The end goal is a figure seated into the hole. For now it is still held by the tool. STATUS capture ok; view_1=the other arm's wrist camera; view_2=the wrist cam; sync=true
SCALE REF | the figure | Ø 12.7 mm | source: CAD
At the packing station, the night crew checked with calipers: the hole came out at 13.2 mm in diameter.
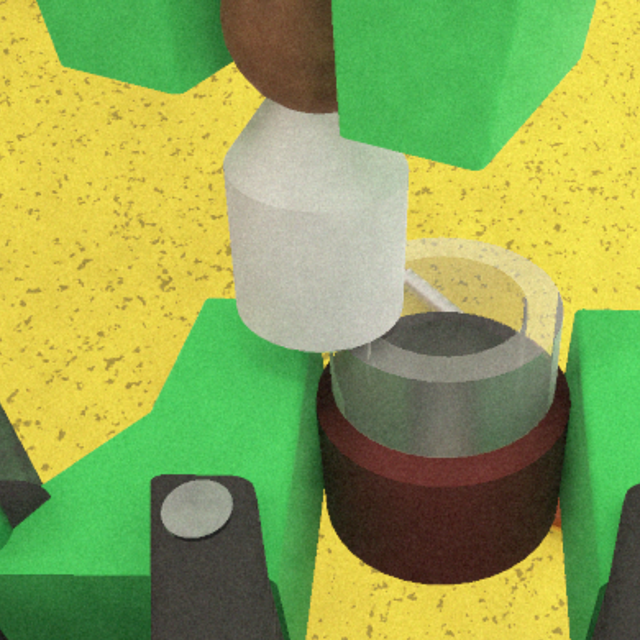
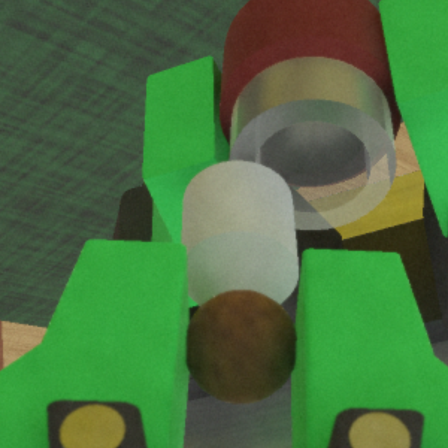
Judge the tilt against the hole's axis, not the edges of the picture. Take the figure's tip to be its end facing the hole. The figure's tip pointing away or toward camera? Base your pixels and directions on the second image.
away

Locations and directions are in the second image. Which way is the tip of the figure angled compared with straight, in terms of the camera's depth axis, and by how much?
Away from the camera, 2°

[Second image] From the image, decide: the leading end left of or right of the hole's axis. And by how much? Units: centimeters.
left, 0.9 cm

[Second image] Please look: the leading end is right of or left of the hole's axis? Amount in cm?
left, 0.9 cm

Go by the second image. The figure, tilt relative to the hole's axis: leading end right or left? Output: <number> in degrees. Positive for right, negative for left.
-3

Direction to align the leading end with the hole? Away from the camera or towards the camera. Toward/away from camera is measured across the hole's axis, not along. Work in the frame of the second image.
towards

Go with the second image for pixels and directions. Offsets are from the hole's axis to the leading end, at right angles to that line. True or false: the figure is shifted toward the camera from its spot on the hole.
False
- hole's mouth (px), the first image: [445, 303]
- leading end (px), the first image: [321, 305]
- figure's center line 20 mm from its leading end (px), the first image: [315, 54]
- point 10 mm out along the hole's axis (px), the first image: [446, 193]
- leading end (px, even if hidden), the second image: [238, 201]
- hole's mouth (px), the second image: [312, 169]
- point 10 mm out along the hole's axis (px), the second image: [315, 230]
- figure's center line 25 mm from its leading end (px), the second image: [241, 368]
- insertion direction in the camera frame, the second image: [-0.03, -0.75, 0.66]
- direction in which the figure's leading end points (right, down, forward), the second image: [-0.08, -0.73, 0.68]
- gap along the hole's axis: 0.0 cm
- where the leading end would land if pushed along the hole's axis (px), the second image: [238, 199]
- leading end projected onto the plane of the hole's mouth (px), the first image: [321, 309]
